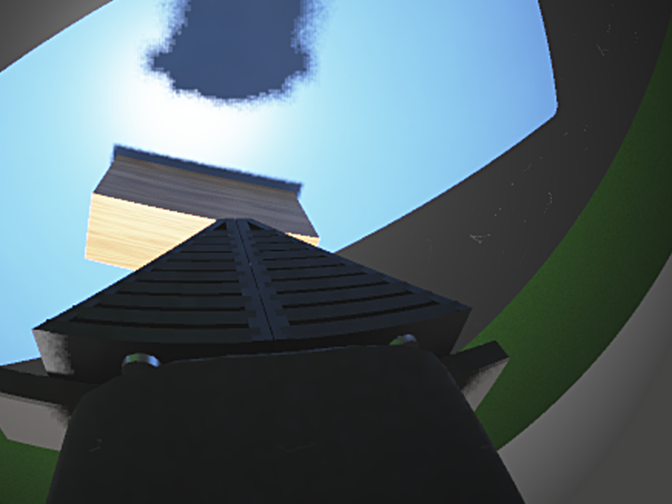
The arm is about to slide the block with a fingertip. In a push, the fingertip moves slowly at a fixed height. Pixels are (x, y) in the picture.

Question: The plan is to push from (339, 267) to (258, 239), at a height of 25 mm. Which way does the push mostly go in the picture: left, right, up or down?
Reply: left

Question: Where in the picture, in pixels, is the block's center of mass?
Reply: (200, 223)

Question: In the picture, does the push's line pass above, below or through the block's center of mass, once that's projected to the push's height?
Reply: Through it

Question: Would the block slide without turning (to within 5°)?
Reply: Yes
